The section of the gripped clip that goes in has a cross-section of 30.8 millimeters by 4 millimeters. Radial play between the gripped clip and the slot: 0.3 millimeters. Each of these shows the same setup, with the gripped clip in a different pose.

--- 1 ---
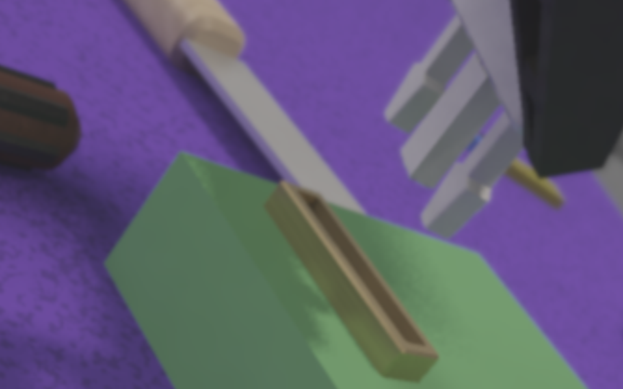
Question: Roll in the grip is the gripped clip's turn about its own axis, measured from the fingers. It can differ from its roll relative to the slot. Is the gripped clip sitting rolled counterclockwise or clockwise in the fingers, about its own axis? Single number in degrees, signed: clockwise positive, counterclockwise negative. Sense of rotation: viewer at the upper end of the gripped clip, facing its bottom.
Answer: 0
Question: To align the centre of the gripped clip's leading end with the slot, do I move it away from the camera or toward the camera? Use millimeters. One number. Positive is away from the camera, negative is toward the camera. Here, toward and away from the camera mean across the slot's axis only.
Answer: -1.7
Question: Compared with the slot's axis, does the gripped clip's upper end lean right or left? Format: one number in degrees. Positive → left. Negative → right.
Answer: 0
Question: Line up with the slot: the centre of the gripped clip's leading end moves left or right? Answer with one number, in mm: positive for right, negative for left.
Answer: 1.9
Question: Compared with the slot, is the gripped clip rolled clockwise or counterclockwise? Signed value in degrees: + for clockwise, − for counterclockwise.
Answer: 20

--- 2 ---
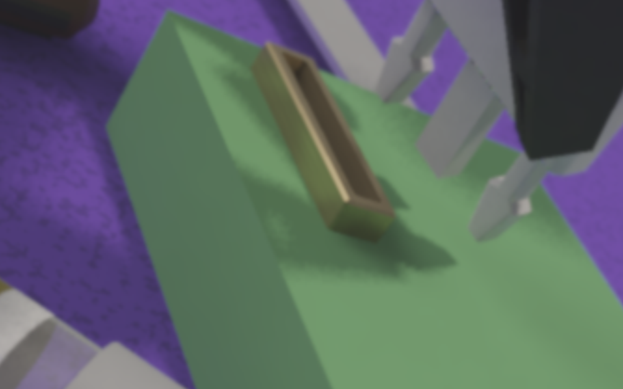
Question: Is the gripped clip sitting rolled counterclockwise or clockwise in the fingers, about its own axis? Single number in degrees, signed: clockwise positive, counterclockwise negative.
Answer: -28
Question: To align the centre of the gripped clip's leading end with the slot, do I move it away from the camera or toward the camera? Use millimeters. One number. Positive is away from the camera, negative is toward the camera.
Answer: -3.4
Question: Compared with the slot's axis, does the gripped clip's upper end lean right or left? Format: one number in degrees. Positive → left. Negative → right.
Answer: 3
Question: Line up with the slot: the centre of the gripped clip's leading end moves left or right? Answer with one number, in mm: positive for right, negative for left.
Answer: -14.5
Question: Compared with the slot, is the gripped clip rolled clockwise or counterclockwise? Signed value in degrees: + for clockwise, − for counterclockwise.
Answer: -18

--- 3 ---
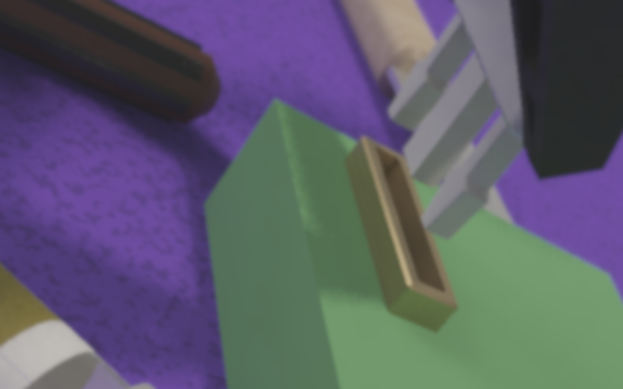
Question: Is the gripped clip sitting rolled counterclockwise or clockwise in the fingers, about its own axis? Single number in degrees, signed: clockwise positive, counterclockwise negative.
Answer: 0
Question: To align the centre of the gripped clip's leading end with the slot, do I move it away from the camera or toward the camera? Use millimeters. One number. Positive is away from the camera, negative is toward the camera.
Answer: -0.6
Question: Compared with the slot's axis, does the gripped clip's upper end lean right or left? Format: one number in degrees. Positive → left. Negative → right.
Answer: 1
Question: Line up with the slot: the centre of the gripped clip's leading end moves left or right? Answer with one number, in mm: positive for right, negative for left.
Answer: 2.7
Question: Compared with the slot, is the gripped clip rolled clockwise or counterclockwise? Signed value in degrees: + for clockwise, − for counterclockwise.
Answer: 0
